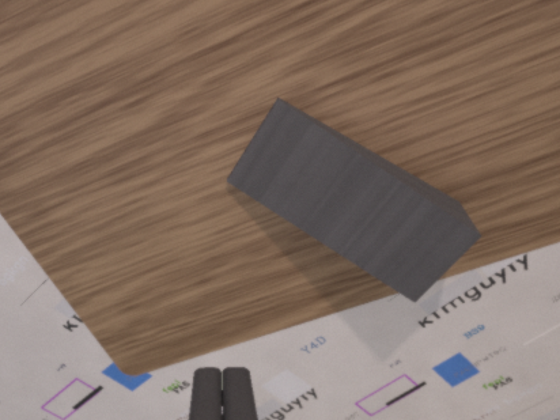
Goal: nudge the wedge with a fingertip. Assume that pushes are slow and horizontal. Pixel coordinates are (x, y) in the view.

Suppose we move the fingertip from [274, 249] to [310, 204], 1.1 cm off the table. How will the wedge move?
It slides, and turns clockwise by about 20° (seen from above).
